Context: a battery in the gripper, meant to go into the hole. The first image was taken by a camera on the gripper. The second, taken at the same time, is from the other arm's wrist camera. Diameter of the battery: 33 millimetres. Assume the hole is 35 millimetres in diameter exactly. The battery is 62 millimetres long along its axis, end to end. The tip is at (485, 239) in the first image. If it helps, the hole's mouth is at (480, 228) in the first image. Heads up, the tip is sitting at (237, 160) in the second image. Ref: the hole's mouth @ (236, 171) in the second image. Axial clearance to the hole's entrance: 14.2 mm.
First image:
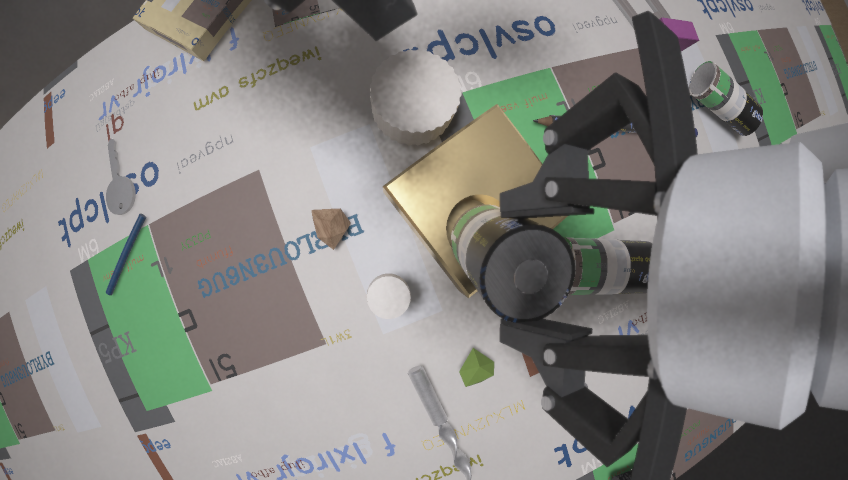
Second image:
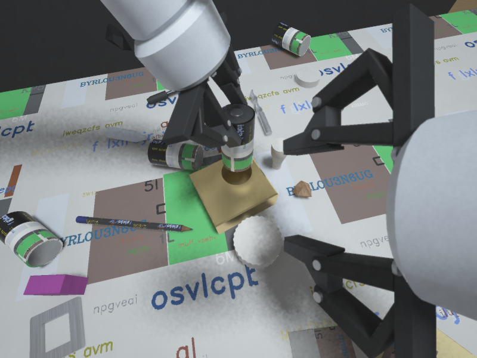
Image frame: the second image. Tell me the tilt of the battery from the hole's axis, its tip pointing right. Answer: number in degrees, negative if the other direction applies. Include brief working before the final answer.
Tip at (237, 160)
50 mm back along its center line: (236, 123)
If it were straight, that would be at (234, 130)
The difference has a component of 2.7 px right
At about 1.09 px/mm, that's 2.7 / 1.09 = 2.5 mm
Its tail end leans asin(2.5 / 50) = 3° that way, so its tip points left
Answer: -3

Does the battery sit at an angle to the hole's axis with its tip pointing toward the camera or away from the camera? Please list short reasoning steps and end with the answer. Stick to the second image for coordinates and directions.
Tip at (237, 160)
50 mm back along its center line: (236, 123)
If it were straight, that would be at (234, 130)
The difference has a component of 7.3 px away from the camera
At about 0.83 px/mm, that's 7.3 / 0.83 = 8.8 mm
Its tail end leans asin(8.8 / 50) = 10° that way, so its tip points toward the camera
Answer: toward

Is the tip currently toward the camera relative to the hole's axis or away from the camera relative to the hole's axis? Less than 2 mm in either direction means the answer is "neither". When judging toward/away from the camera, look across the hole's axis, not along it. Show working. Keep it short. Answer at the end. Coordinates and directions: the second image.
The second image: tip at (237, 160), hole at (236, 171)
The first image: tip at (485, 239), hole at (480, 228)
Let g be the gap along the axis, d the offset away from the second image's camera, and s the offset to the right in the second image
s ≈ 2.2 mm
In the second image it looks 11.4 mm out along the axis: 0.51 g + 0.86 d - 0.01 s = 11.4
In the first image it looks 5.1 mm across the axis (down is positive): 0.99 d + 0.15 s = 5.1
Solving: g = 14.3 mm, d = 4.8 mm
Answer: away

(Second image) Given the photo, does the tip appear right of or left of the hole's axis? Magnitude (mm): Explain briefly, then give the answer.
Tip at (237, 160), hole at (236, 171)
Gap along the axis ≈ 14.2 mm
Pushed straight in, it lands at (238, 167)
Its miss has a component of 1.9 px right
Scale that way ≈ 0.87 px/mm
Offset = 1.9 / 0.87 = 2.2 mm
Answer: right, 2.2 mm
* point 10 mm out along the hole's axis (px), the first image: (485, 228)
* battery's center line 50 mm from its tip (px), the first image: (519, 267)
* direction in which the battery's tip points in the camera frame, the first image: [-0.08, -0.19, 0.98]
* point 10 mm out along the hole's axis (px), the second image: (236, 166)
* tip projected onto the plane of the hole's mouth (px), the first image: (478, 239)

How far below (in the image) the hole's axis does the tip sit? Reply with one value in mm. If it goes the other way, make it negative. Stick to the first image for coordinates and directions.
5.2

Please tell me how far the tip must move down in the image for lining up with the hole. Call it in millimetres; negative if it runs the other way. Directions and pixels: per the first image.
-5.2
